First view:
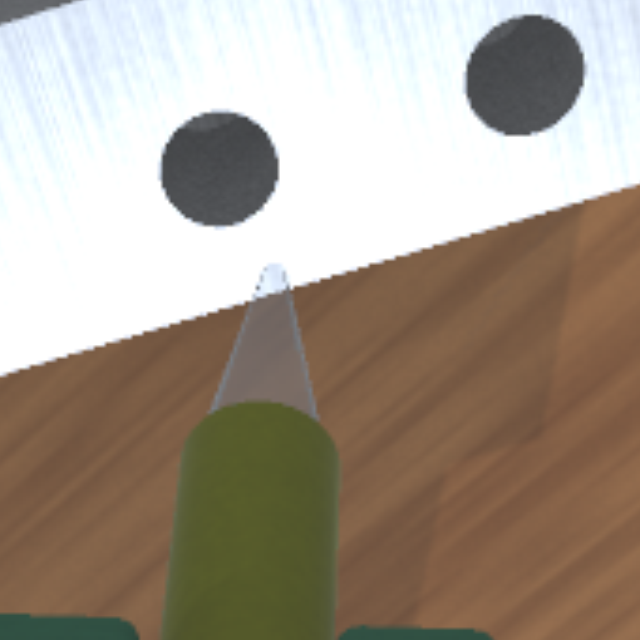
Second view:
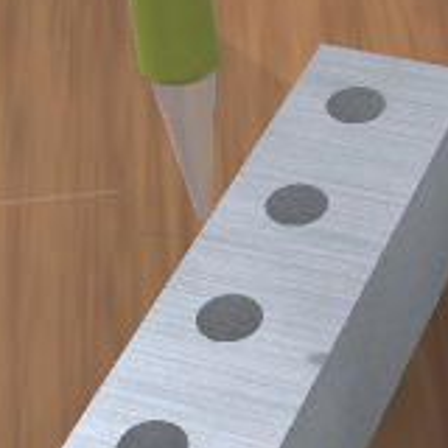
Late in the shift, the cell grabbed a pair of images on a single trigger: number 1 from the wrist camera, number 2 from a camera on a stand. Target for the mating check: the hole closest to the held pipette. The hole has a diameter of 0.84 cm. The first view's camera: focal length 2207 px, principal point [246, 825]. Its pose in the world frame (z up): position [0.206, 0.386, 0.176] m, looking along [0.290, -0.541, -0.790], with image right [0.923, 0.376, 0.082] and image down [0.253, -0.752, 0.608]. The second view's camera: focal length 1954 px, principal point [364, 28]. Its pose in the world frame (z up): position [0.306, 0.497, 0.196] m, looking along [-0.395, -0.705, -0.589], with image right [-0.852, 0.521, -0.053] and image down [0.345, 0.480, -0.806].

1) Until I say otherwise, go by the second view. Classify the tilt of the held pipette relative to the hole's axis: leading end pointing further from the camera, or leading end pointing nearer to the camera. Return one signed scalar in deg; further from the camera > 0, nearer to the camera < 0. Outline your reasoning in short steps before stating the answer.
If it were straight, the held pipette would be seen about 49° from end-on
It's seen about 60° from end-on
Its rear end leans 60 - 49 = 11° further from the camera, so its leading end points nearer to the camera
Answer: -11
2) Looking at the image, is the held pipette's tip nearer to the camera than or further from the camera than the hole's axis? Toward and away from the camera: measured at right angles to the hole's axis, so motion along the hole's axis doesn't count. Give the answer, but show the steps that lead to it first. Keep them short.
The second view: leading end at [204, 218], hole at [229, 317]
The first view: leading end at [274, 272], hole at [219, 170]
Let g be the gap along the axis, d the offset away from the second view's camera, and s the offset to the right in the second view
s ≈ -1.4 mm
In the second view it looks 11.8 mm out along the axis: 0.72 g + 0.7 d = 11.8
In the first view it looks 2.2 mm across the axis (right is positive): -0.82 d - 0.57 s = 2.2
Solving: g = 18.1 mm, d = -1.7 mm
Answer: Nearer
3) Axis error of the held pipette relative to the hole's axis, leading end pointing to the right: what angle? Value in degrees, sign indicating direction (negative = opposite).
+1
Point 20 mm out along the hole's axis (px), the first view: [242, 289]
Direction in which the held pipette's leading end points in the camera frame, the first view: [0.05, -0.72, 0.69]
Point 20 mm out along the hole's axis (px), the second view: [213, 194]
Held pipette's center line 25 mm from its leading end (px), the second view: [174, 24]
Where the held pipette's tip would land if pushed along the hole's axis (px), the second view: [219, 329]
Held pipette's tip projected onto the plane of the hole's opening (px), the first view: [250, 165]
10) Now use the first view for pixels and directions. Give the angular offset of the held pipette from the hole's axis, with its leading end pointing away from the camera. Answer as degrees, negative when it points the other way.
-7
